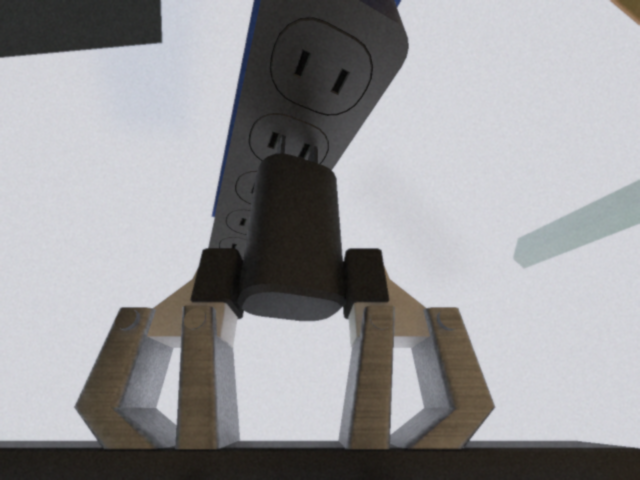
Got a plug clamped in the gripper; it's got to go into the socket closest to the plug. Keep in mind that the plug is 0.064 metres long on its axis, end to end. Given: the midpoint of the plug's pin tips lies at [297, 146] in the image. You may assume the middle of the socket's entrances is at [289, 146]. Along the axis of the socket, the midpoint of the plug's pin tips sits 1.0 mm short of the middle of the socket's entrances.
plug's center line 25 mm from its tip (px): [295, 195]
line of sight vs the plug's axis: 38 degrees
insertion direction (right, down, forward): [0.01, -0.86, 0.51]
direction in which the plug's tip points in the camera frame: [-0.01, -0.84, 0.54]
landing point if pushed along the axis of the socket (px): [297, 145]
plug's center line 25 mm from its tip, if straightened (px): [294, 197]

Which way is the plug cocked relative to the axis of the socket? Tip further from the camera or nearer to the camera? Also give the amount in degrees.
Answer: 2 degrees further

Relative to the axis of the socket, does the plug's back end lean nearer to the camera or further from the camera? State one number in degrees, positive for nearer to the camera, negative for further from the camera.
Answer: 2

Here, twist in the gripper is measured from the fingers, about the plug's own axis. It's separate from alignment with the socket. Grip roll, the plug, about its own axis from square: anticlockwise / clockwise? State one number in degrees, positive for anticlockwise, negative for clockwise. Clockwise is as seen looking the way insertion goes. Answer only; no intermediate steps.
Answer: -22

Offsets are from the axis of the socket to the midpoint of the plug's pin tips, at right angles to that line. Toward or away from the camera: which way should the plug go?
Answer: Away from the camera

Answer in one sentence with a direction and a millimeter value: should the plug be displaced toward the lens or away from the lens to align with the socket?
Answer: It should be displaced 0.9 mm away from the lens.

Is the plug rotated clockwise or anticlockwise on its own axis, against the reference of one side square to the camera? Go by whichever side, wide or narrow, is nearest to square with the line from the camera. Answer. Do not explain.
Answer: clockwise
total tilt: 2 degrees
